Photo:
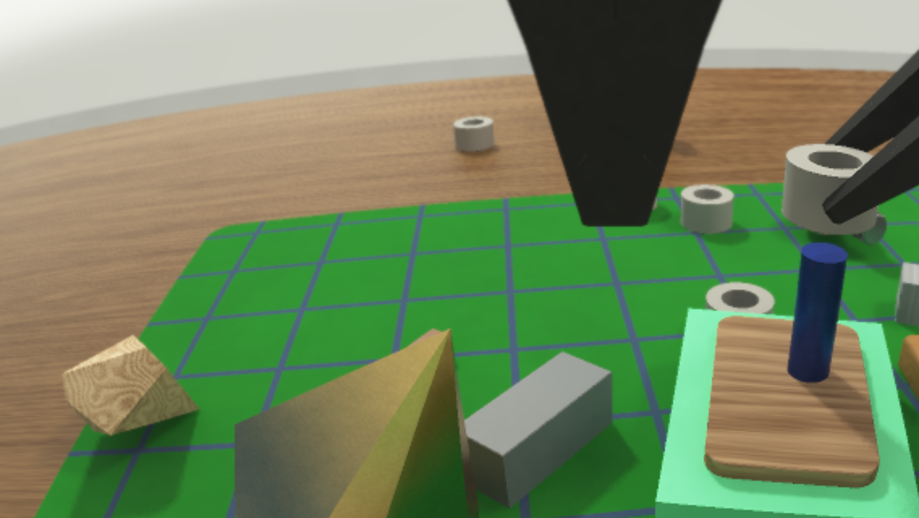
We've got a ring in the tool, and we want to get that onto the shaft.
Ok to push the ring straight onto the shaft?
Yes. It's lined up and straight, so slide it straight on.

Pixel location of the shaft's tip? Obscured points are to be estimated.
(824, 252)

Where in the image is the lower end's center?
(828, 215)

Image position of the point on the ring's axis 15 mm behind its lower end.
(834, 166)

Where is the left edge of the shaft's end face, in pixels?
(801, 249)

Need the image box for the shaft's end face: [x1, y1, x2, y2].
[801, 242, 847, 263]

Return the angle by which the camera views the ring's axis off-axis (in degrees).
68 degrees

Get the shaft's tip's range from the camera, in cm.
23.7 cm

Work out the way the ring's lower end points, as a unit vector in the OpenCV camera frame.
[0.01, 0.85, 0.53]

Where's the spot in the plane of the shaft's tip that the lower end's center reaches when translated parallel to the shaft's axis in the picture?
(824, 252)

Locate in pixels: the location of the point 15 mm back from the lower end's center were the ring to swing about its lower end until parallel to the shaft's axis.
(834, 166)
